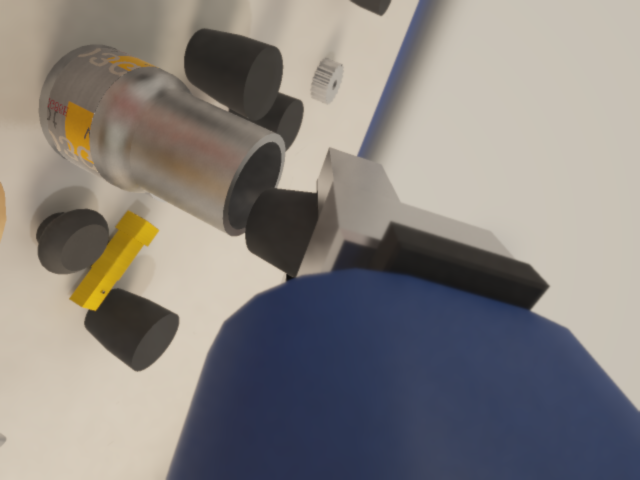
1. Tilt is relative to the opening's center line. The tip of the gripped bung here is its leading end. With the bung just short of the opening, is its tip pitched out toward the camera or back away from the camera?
Back away from the camera
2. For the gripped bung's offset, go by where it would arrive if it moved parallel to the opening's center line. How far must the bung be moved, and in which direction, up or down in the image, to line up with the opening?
10.2 mm up
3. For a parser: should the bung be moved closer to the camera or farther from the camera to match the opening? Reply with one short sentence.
It should be moved closer to the camera.
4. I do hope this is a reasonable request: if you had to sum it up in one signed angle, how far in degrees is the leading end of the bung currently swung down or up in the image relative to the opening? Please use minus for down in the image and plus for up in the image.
-8°
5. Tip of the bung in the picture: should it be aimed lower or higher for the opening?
higher
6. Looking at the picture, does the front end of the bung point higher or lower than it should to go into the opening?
lower
